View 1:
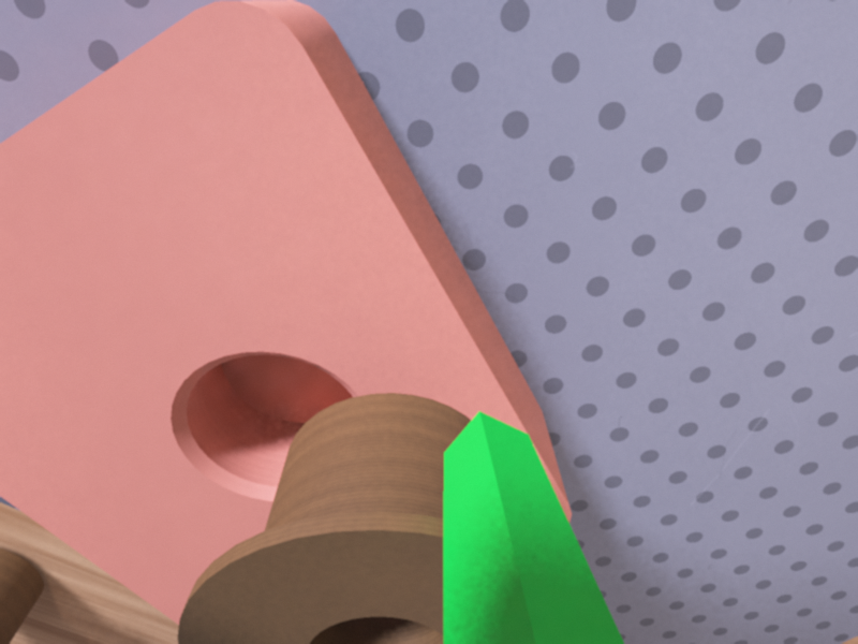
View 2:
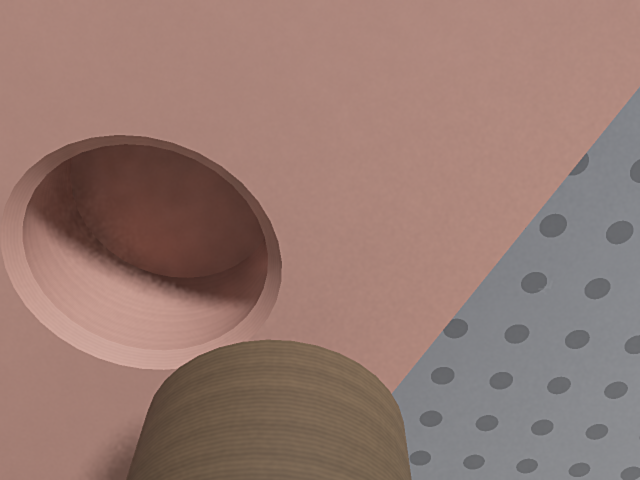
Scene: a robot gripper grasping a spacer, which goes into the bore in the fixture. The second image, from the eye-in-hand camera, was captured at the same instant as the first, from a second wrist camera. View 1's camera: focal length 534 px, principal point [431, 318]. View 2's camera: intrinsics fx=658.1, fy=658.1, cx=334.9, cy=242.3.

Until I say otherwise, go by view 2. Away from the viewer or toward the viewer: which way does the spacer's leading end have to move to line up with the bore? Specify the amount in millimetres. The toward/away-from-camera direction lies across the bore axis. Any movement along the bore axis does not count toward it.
toward, 10 mm
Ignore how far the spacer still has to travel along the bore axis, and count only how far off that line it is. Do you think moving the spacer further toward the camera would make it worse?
No
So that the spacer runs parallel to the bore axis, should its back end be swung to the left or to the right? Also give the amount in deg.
0 deg
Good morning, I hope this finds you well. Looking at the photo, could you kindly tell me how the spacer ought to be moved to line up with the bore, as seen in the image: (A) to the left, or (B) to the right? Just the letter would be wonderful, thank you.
A
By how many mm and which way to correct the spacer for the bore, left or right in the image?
21 mm left
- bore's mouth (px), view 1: [274, 434]
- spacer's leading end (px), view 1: [392, 475]
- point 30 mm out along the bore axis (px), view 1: [221, 588]
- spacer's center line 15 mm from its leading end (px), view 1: [386, 565]
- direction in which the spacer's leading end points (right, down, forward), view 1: [-0.01, -0.51, 0.86]
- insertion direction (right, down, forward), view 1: [-0.01, -0.51, 0.86]
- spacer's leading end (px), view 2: [276, 440]
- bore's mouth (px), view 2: [143, 264]
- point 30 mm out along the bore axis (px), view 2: [68, 438]
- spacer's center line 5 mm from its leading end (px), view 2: [273, 473]
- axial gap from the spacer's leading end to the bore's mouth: 16 mm
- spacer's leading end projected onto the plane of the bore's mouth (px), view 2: [283, 353]
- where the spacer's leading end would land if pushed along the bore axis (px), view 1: [396, 405]
